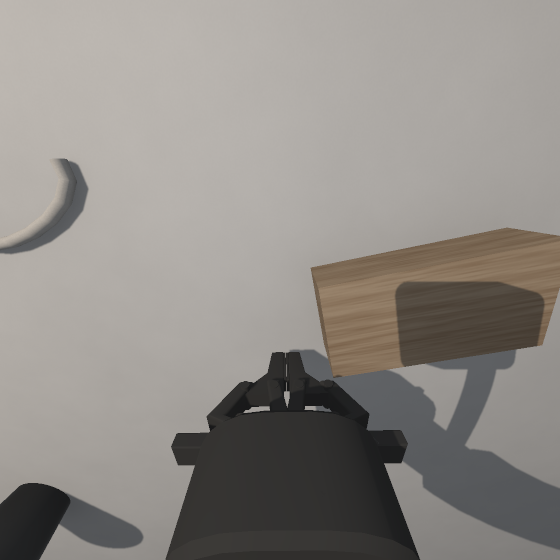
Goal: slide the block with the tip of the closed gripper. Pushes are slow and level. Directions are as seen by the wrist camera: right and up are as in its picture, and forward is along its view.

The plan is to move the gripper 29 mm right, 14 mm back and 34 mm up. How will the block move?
It slides, and turns clockwise by about 15° (seen from above).

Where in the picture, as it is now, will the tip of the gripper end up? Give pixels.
(335, 308)

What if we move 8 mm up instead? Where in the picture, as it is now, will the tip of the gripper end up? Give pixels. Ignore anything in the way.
(285, 345)
